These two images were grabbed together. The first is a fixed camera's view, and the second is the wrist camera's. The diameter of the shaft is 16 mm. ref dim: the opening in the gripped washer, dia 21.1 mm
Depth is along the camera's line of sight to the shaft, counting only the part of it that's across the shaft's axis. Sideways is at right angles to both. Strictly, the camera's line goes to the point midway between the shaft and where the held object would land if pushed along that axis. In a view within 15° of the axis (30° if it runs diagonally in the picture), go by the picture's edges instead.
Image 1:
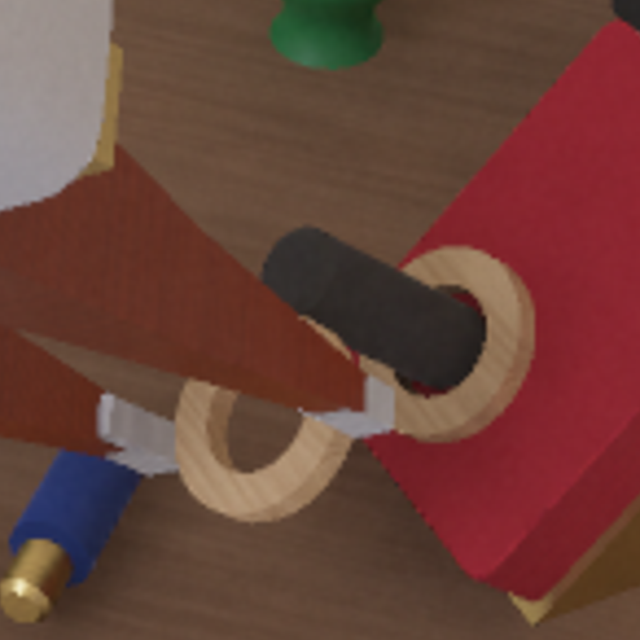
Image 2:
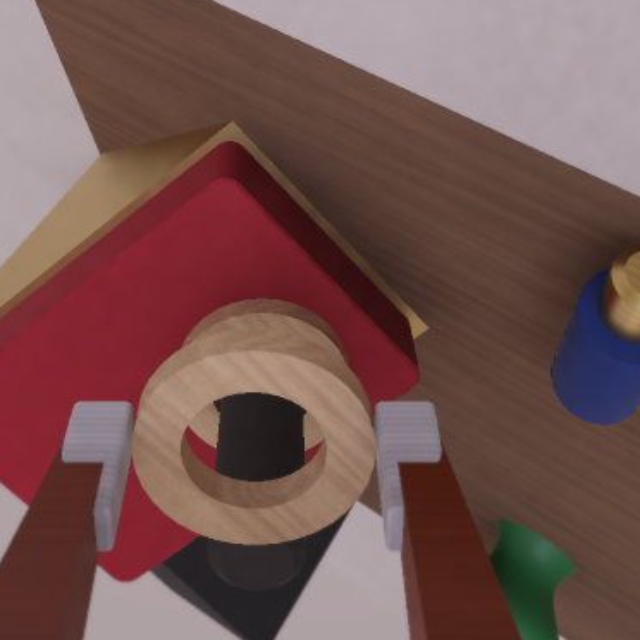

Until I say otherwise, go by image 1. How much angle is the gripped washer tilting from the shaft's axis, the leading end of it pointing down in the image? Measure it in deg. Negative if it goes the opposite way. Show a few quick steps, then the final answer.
Leading end at [275, 421]
10 mm back along its center line: [238, 403]
If it were straight, that would be at [238, 405]
The difference has a component of 1.6 px up in the image
At about 6.12 px/mm, that's 1.6 / 6.12 = 0.3 mm
Its tail end leans asin(0.3 / 10) = 2° that way, so its leading end points down in the image
Final answer: 2
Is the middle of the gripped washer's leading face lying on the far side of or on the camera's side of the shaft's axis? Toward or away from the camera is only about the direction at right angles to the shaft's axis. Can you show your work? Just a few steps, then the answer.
Image 1: leading end at [275, 421], shaft at [290, 268]
Image 2: leading end at [254, 426], shaft at [256, 561]
Let g be the gap along the axis, d the offset away from image 1's camera, and s the offset downward in image 1
s ≈ 24.2 mm
In image 1 it looks -9.1 mm out along the axis: 0.68 g + 0.73 d - 0.02 s = -9.1
In image 2 it looks -1.0 mm across the axis (right is positive): 0.89 d + 0.45 s = -1.0
Solving: g = 1.7 mm, d = -13.4 mm
Final answer: camera's side
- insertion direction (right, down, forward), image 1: [0.65, 0.23, 0.72]
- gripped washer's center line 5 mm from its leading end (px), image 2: [253, 450]
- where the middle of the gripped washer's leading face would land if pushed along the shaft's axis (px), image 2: [255, 418]
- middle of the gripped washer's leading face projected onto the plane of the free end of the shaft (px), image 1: [281, 424]
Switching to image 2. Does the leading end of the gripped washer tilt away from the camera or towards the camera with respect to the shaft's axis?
towards
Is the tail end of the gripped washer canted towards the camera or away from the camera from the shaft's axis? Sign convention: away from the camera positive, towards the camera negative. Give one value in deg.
2
